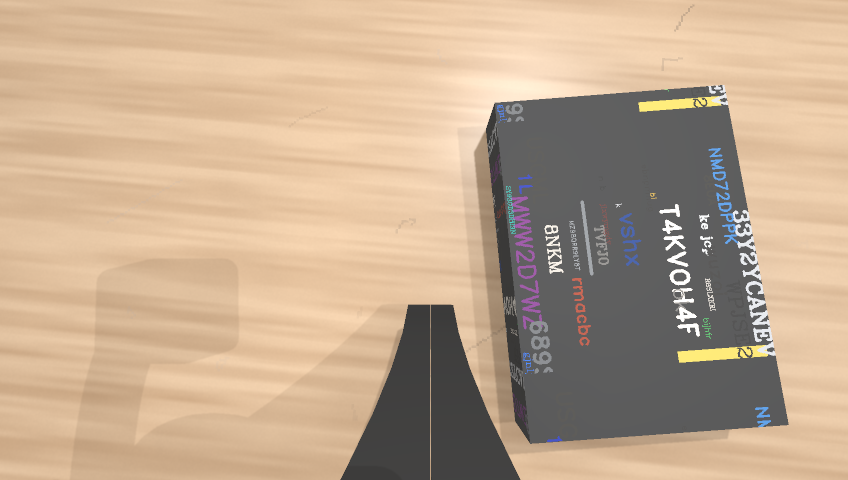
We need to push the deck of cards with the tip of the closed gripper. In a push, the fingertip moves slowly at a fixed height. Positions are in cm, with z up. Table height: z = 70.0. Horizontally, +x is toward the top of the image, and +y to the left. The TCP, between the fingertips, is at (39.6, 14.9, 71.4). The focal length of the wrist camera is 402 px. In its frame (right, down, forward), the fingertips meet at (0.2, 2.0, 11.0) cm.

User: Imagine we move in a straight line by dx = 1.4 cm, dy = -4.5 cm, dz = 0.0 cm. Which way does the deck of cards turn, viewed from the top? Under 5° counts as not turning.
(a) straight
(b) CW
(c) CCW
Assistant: a

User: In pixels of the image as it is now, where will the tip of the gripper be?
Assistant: (592, 263)

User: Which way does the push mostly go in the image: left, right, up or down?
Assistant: right

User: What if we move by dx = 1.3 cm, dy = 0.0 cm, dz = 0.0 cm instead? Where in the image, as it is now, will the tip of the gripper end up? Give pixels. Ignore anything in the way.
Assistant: (430, 266)

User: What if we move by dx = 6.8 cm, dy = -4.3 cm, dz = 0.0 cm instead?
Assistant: (575, 78)
